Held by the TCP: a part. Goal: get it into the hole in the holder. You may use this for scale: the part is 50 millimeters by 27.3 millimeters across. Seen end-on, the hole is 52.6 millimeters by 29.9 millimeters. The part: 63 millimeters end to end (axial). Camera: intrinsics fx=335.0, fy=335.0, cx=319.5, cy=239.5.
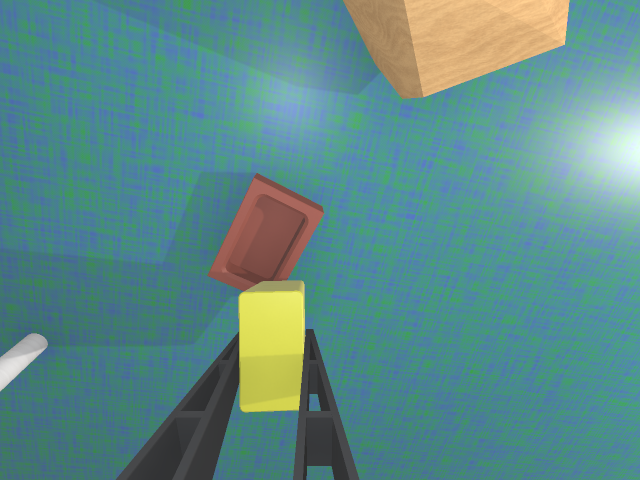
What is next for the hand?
Tilt the part's back end 5° to the right and 23° further from the camera, pivoting on its leading end. Turn it 28° clockwise, as seen from its back end. Move the part 17 mm to the left and 43 mm nearer to the camera. Then slide it straight in.
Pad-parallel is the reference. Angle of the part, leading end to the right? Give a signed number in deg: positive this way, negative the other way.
-2
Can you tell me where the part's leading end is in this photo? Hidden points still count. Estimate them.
(282, 322)
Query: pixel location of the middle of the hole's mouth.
(264, 245)
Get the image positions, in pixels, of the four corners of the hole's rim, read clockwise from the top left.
(259, 195), (307, 218), (268, 290), (222, 271)
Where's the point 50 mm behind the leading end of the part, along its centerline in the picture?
(274, 343)
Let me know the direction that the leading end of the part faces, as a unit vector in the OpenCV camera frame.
[-0.04, 0.05, 1.00]
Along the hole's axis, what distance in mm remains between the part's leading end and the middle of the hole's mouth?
12 mm
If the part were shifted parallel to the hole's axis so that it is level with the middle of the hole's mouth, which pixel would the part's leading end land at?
(283, 311)
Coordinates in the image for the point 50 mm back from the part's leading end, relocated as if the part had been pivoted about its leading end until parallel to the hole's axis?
(278, 383)
